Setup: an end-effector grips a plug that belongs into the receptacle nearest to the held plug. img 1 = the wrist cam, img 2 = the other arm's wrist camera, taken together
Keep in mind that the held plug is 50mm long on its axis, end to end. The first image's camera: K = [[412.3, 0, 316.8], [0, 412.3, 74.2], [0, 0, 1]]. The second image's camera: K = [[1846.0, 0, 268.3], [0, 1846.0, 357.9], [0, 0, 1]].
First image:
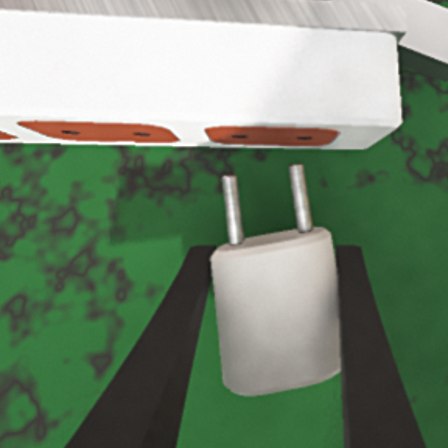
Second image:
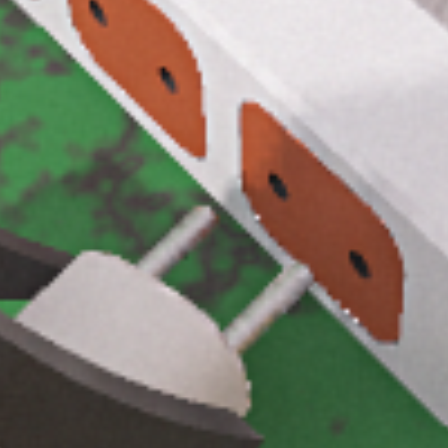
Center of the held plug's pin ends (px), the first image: (262,169)
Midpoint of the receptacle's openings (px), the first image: (272,137)
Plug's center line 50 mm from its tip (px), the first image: (288,367)
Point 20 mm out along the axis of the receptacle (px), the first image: (269,208)
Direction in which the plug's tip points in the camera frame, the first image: [-0.17, -0.96, 0.24]
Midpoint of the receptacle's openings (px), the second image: (318,224)
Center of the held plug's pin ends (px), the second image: (256,241)
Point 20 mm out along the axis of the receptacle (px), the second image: (210,294)
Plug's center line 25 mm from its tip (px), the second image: (140,356)
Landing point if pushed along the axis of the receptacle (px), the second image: (307,209)
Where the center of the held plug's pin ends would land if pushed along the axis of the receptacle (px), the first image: (264,136)
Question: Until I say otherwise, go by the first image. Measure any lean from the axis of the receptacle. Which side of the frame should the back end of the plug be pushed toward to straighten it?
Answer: Left
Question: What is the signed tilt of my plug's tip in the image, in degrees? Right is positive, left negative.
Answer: -10°
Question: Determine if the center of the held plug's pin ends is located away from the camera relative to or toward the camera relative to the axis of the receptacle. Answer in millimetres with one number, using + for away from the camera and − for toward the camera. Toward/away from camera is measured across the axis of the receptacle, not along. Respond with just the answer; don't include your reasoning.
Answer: -1
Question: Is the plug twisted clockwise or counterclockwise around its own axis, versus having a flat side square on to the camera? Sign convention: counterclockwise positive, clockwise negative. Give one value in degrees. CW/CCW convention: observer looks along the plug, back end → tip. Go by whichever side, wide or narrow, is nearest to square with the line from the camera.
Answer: 7
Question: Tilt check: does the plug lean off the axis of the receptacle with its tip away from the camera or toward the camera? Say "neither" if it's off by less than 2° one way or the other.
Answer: Toward
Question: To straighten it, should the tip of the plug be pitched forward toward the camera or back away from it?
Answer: The tip should be pitched back away from the camera.
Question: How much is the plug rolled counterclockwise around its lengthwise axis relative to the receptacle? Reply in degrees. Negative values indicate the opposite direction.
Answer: 7
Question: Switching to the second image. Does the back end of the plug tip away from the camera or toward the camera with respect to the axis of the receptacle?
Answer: Toward
